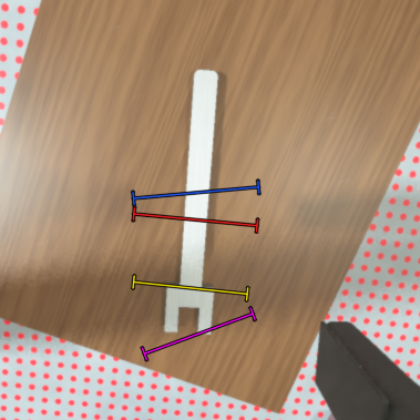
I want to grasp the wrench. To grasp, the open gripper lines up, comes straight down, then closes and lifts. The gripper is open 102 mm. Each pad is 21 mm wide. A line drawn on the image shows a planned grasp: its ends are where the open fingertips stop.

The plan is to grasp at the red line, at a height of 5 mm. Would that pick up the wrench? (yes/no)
yes
